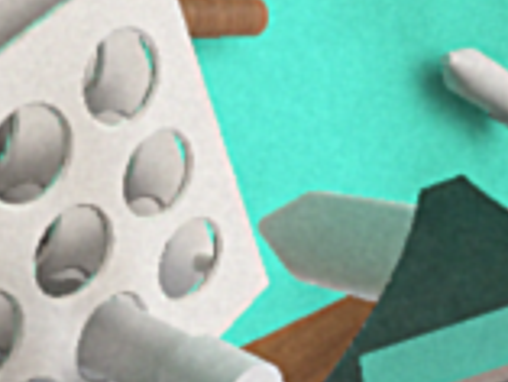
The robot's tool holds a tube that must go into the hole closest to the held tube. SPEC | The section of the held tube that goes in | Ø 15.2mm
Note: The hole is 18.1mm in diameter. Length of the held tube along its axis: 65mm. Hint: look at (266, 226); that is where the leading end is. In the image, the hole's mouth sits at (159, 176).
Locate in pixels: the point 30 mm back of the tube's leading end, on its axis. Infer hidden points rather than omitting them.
(382, 250)
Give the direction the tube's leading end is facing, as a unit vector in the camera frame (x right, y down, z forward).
[-0.55, -0.05, 0.83]
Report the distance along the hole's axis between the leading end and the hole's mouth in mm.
33.6 mm
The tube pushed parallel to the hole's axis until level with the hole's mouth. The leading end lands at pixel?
(133, 174)
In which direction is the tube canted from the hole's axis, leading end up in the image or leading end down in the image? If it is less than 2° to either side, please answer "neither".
Down
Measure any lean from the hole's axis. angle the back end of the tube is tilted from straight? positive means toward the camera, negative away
+19°
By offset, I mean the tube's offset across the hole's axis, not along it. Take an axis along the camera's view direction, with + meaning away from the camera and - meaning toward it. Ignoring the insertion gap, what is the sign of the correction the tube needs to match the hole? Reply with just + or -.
+
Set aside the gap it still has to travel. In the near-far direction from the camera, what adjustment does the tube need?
Move it farther from the camera.
